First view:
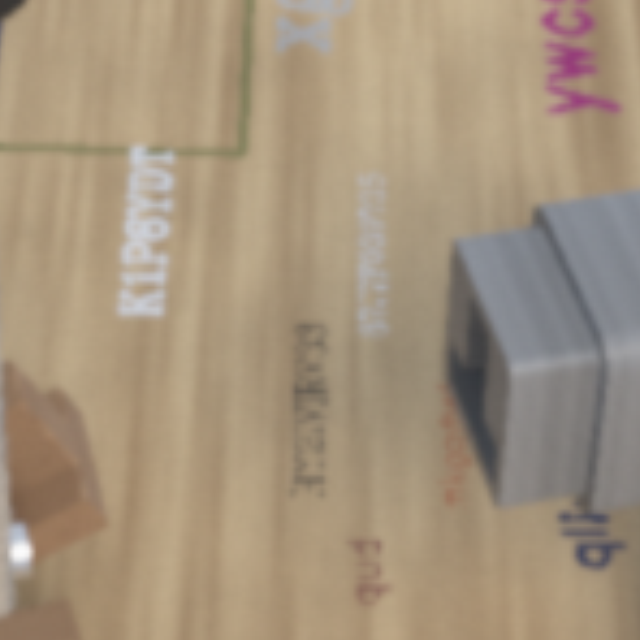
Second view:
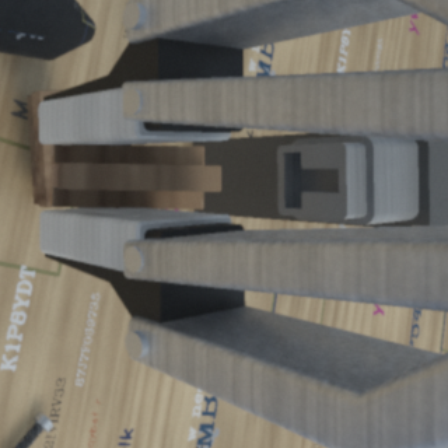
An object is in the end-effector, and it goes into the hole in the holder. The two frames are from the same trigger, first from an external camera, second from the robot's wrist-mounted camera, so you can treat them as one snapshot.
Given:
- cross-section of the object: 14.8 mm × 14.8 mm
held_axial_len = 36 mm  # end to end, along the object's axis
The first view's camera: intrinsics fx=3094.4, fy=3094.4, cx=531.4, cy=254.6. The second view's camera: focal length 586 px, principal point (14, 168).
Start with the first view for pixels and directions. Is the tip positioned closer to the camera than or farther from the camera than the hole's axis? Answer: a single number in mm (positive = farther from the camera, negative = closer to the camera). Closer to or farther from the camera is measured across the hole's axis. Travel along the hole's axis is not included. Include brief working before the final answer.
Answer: The first view: tip at (57, 424), hole at (475, 374)
The second view: tip at (208, 178), hole at (310, 180)
Let g be the gap along the axis, d the offset away from the first view's camera, and s the offset downward in the first view
s ≈ -1.8 mm
In the first view it looks 38.7 mm out along the axis: 0.97 g + 0.24 d = 38.7
In the second view it looks -1.5 mm across the axis (down is positive): -0.73 d + 0.68 s = -1.5
Solving: g = 39.8 mm, d = 0.4 mm
Answer: 0.4
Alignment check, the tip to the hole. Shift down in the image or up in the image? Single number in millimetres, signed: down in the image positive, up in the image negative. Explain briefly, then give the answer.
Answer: Tip at (57, 424), hole at (475, 374)
Gap along the axis ≈ 39.8 mm
Pushed straight in, it lands at (471, 355)
Its miss has a component of 18.6 px up in the image
Scale that way ≈ 10.48 px/mm
Offset = 18.6 / 10.48 = 1.8 mm
Answer: 1.8
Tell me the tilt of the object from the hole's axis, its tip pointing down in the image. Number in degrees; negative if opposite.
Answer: -18
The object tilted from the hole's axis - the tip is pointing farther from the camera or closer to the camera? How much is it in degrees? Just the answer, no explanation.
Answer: Closer, 22°
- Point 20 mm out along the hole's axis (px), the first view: (271, 408)
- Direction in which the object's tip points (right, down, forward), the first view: [0.88, -0.46, -0.10]
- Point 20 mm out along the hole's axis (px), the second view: (261, 182)
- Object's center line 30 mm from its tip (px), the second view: (78, 175)
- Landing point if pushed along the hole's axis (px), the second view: (313, 174)
